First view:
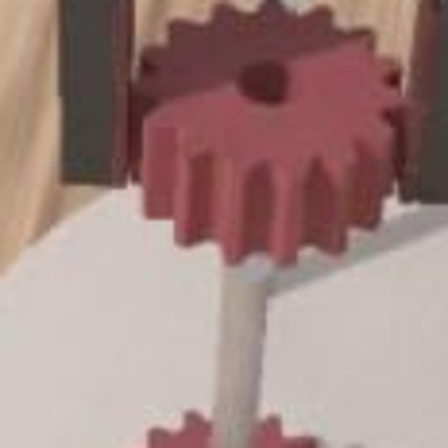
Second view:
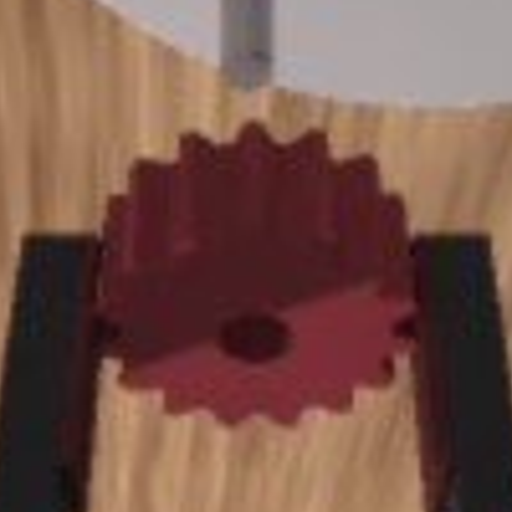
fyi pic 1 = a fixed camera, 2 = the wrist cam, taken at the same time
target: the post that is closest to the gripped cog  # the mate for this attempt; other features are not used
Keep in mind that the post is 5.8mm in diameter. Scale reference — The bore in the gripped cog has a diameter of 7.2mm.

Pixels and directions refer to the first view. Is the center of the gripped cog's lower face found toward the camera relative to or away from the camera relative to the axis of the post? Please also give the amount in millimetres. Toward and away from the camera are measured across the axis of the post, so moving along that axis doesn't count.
4.5 mm toward

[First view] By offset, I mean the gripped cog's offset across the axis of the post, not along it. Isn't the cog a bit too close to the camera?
Yes

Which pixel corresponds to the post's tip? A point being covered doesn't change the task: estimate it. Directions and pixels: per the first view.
(247, 265)

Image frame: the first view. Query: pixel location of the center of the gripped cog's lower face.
(262, 176)

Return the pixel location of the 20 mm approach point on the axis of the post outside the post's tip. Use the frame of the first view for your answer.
(256, 136)

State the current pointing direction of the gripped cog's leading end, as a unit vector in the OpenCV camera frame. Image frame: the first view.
[0.01, 0.64, 0.77]

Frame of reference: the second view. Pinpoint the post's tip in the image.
(247, 70)

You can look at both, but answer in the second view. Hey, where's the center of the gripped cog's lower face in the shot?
(255, 231)

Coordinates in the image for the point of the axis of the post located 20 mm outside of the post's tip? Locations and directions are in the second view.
(246, 212)

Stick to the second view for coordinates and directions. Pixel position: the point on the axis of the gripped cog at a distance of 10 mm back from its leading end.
(256, 311)

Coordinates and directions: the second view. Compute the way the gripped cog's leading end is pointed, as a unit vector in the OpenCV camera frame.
[-0.01, -0.76, 0.65]

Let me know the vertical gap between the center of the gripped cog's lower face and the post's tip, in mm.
18.3

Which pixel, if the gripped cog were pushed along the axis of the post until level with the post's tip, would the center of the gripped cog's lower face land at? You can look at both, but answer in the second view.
(255, 102)

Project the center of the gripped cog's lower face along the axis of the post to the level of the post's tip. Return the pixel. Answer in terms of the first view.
(252, 292)
